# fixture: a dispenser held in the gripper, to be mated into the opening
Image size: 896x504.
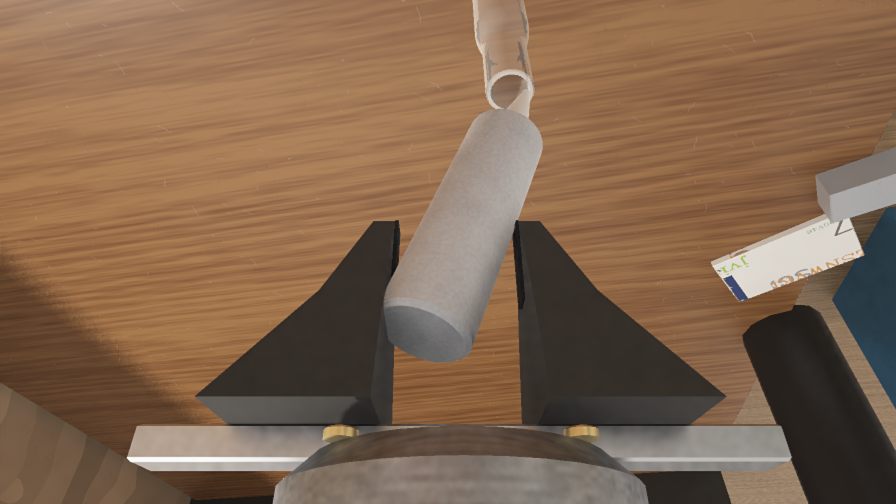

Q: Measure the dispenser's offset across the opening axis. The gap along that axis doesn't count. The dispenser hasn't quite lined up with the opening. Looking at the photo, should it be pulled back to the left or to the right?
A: It should be pulled back to the left.
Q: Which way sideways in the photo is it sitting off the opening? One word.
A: right
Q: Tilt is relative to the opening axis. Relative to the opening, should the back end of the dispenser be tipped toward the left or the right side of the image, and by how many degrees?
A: Toward the right side, 18.2 degrees
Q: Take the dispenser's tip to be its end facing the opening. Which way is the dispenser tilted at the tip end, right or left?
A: Right
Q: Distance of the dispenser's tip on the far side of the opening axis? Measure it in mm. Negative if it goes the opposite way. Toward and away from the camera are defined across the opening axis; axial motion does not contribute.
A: -4.7
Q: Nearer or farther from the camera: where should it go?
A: farther
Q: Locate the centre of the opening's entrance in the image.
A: (510, 92)
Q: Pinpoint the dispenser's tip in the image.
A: (526, 92)
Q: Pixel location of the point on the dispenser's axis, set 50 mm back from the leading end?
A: (474, 212)
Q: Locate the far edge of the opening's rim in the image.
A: (512, 108)
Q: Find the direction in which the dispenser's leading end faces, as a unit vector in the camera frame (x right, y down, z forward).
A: [0.32, -0.71, 0.63]
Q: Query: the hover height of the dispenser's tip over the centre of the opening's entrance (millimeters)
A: 9.1 mm
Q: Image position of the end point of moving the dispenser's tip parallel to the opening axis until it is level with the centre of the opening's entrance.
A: (523, 75)
